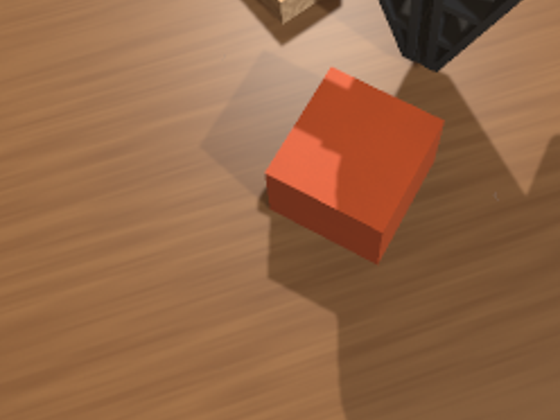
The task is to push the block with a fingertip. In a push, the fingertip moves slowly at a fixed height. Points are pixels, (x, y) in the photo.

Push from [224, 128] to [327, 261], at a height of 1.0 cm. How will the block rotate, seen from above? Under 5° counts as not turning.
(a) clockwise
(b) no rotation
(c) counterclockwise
c
